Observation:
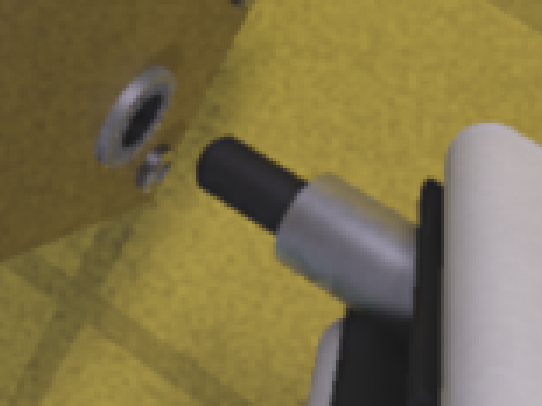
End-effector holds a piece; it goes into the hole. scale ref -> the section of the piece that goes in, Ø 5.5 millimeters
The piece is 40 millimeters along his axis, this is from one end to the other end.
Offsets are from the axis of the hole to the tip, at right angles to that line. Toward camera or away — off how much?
2.0 mm away from the camera.

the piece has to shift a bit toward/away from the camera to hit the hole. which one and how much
toward, 2.0 mm

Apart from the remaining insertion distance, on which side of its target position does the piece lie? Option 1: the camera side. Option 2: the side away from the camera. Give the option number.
2

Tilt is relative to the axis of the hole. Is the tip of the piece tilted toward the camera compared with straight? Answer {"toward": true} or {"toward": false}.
{"toward": false}

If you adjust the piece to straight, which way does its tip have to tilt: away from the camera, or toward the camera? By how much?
Toward the camera, 11 degrees
